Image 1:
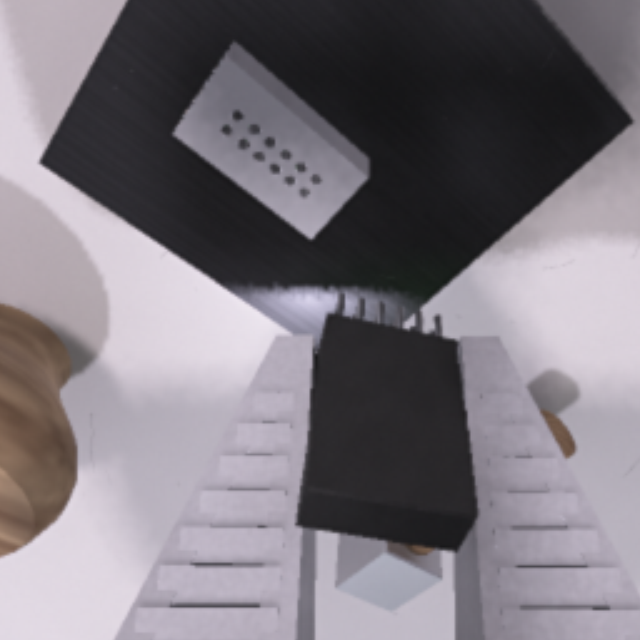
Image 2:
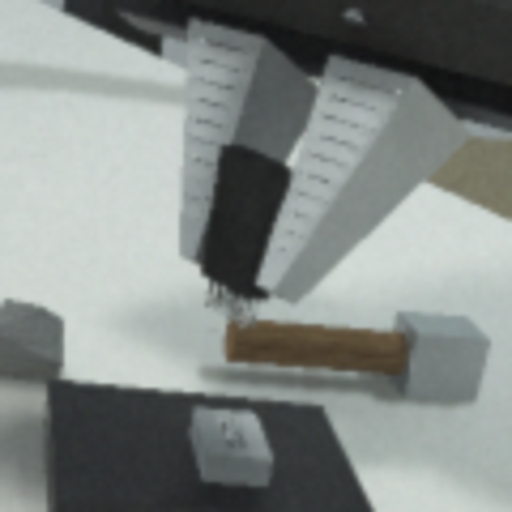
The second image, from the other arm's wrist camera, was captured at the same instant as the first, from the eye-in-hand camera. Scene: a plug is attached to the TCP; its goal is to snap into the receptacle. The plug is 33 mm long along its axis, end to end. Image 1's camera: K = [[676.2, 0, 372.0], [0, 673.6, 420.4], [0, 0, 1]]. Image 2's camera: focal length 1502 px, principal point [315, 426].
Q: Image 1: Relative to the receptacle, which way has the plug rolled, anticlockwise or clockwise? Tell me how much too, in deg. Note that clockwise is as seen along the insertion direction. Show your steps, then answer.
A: Across its tip, its midline runs from [339, 304] to [434, 325]
Matched to the receptacle, that would run from [350, 286] to [423, 341]
So it's rolled about 28° anticlockwise
Final answer: 28° anticlockwise

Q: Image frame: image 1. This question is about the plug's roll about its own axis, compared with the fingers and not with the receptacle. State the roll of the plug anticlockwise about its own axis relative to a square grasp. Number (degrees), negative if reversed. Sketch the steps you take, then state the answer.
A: Across its tip, its midline runs from [339, 304] to [434, 325]
Square in the fingers, that would run from [338, 314] to [437, 315]
So it's rolled about 13° clockwise
Final answer: -13

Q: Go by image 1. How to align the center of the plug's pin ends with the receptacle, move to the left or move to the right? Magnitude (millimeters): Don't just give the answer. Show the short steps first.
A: Tip at [387, 314], receptacle at [272, 156]
Gap along the axis ≈ 17.0 mm
Pushed straight in, it lands at [388, 247]
Its miss has a component of 126.7 px to the right
Scale that way ≈ 7.18 px/mm
Offset = 126.7 / 7.18 = 17.6 mm
Final answer: 17.6 mm left

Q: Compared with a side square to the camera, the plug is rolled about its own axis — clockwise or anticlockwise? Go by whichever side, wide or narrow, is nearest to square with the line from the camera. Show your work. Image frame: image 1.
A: Across its tip, its midline runs from [339, 304] to [434, 325]
Square to the camera, that would run from [338, 314] to [437, 315]
So it's rolled about 14° clockwise
Final answer: clockwise

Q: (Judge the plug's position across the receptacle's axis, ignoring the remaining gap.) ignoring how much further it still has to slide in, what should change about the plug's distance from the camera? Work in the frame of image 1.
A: make it closer

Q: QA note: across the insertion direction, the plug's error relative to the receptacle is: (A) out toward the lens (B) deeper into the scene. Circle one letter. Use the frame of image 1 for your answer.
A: B

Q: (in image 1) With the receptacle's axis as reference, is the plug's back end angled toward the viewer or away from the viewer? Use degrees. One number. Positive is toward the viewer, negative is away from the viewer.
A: 0
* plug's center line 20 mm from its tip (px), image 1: [386, 423]
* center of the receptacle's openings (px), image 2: [232, 432]
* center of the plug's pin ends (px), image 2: [230, 316]
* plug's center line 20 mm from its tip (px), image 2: [245, 221]
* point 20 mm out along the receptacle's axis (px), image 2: [248, 336]
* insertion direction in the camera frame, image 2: [-0.17, 0.92, 0.36]
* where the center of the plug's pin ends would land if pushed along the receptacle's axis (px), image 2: [217, 393]
